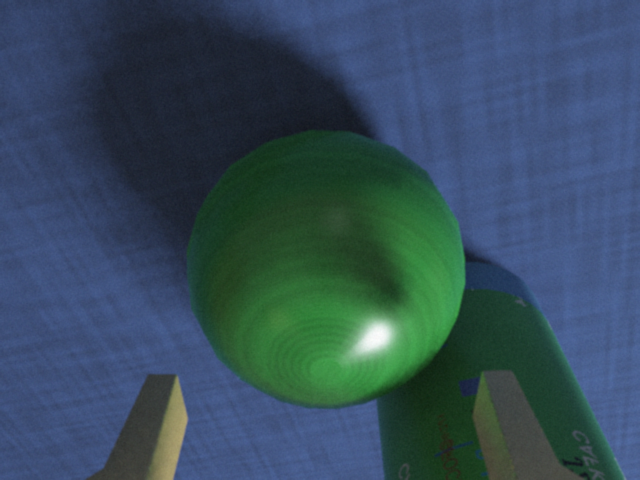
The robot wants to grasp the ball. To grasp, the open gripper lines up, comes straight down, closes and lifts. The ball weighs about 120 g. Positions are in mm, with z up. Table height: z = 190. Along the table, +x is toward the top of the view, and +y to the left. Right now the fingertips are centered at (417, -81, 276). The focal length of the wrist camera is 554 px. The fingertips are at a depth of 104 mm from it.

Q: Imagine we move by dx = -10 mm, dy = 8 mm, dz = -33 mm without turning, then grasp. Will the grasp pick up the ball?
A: No.

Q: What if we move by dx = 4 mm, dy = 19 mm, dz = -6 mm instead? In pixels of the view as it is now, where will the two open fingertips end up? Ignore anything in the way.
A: (86, 357) and (373, 354)

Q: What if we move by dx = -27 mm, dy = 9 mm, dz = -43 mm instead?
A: (194, 338) and (391, 336)

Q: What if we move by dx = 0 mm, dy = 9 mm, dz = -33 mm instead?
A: (173, 285) and (405, 282)

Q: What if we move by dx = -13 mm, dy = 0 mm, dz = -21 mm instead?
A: (209, 364) and (446, 362)
